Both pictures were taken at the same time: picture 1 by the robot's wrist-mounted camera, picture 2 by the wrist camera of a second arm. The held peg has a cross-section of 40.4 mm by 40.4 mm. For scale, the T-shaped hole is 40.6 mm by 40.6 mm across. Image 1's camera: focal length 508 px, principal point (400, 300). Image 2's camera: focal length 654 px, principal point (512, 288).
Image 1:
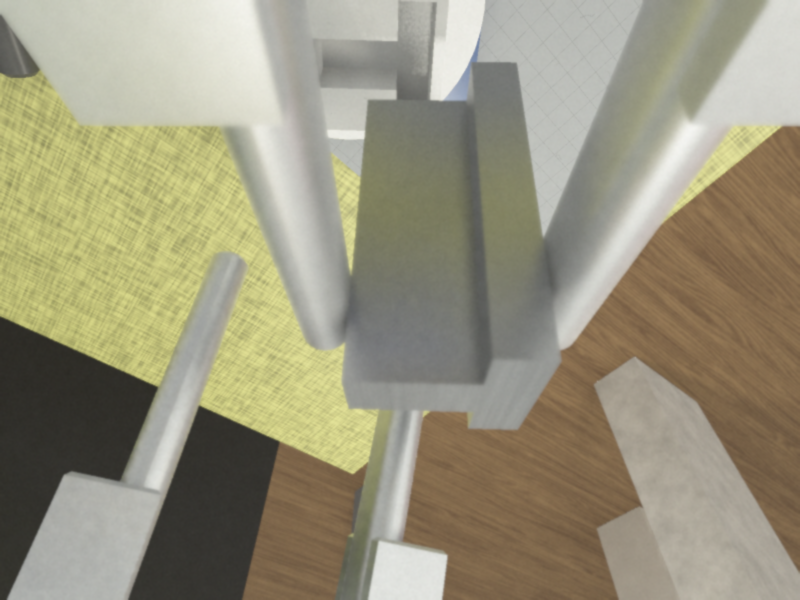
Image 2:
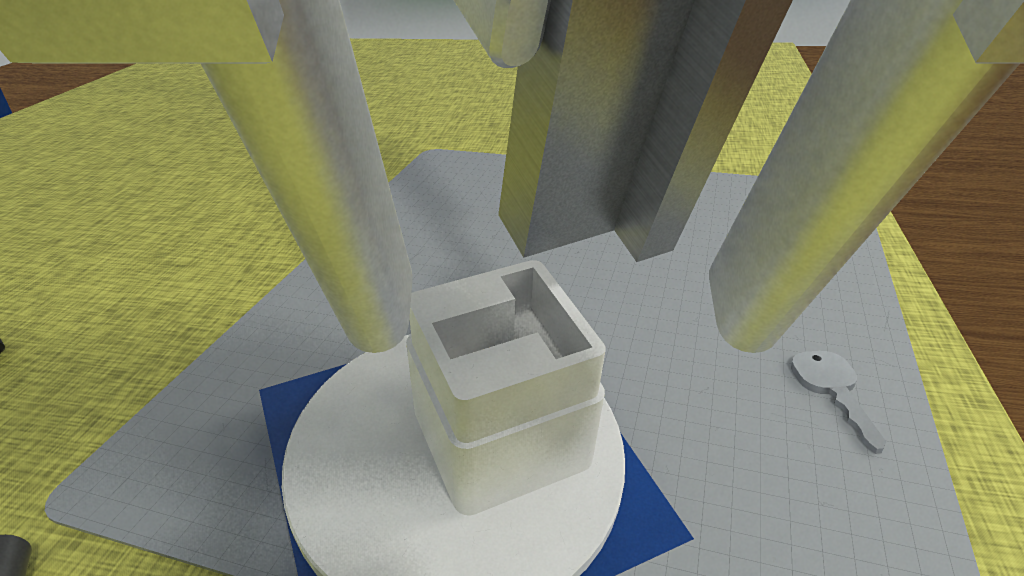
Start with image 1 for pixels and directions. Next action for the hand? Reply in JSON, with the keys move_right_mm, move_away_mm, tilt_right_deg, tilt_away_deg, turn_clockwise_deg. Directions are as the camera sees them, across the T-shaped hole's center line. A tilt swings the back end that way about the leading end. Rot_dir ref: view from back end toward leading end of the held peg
{"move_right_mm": -20.5, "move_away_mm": -2.8, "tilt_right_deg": 1, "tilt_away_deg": -13, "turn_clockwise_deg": 2}
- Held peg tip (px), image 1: (436, 123)
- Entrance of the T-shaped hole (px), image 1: (373, 65)
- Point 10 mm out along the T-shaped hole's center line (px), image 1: (372, 77)
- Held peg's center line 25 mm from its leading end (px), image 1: (437, 184)
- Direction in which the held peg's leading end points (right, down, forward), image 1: [0.03, -0.85, 0.52]
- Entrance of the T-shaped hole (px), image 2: (502, 322)
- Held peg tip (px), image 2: (575, 217)
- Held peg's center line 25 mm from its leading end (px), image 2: (593, 149)
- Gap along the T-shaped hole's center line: 35.6 mm
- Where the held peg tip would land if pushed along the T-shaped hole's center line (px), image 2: (565, 309)
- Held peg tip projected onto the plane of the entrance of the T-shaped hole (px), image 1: (432, 75)
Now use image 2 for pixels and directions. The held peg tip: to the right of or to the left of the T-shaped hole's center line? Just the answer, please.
Right
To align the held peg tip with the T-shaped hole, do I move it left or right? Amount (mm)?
19.3 mm left
